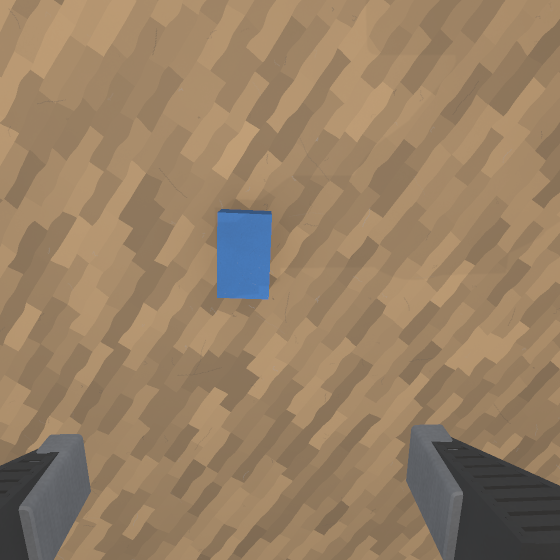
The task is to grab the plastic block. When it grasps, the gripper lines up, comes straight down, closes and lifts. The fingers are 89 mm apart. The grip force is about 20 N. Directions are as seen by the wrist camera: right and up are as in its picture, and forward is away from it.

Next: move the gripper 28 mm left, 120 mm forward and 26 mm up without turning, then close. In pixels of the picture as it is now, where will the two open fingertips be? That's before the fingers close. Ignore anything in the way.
(141, 322) and (294, 320)

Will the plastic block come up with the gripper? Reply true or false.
false
